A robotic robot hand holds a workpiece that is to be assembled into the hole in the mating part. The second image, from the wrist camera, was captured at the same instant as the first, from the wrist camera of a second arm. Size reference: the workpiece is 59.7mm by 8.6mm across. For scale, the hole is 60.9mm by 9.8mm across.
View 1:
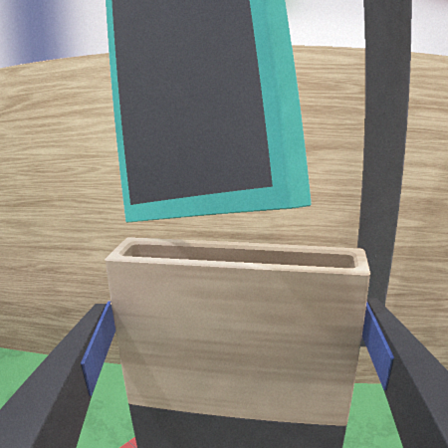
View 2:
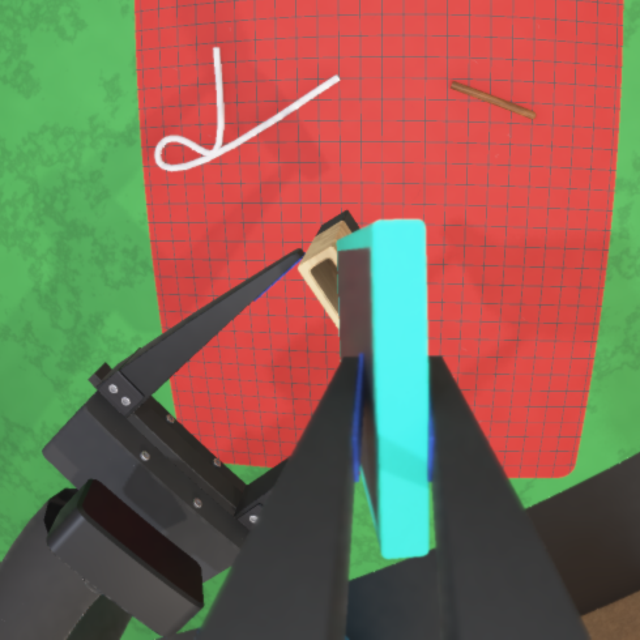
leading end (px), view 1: (204, 215)
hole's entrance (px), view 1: (236, 253)
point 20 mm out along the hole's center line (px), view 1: (235, 177)
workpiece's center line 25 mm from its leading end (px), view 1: (193, 118)
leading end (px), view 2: (350, 319)
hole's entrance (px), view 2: (362, 328)
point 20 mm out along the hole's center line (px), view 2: (359, 348)
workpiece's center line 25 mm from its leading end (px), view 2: (355, 327)
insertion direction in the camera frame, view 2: [0.03, -0.30, 0.95]
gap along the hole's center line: 9.9 mm
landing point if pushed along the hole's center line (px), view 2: (352, 310)
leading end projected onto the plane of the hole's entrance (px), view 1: (206, 250)
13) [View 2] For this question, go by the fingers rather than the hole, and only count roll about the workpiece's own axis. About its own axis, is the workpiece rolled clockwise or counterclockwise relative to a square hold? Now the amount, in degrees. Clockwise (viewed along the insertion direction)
counterclockwise, 1°
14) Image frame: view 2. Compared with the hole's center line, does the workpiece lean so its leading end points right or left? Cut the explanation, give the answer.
left
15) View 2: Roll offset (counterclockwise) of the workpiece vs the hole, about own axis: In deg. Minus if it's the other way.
-31
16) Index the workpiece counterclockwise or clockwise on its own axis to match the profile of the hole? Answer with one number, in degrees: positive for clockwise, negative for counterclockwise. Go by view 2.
-31
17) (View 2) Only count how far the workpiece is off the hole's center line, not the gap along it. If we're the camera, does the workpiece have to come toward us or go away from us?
away from us
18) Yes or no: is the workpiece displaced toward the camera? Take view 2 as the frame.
Yes
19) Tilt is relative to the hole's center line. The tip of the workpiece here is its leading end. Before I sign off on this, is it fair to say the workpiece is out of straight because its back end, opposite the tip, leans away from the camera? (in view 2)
No
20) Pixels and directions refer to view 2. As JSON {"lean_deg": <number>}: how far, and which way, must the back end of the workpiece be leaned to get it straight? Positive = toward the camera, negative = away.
{"lean_deg": -16}
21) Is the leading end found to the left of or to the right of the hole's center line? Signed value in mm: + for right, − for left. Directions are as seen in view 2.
-4.9
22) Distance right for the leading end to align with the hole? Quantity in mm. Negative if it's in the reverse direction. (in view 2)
4.9
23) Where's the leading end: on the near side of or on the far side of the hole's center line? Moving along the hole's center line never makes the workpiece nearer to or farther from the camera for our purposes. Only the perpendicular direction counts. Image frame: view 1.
far side
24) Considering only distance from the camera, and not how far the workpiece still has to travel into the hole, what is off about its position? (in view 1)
It is too far from the camera
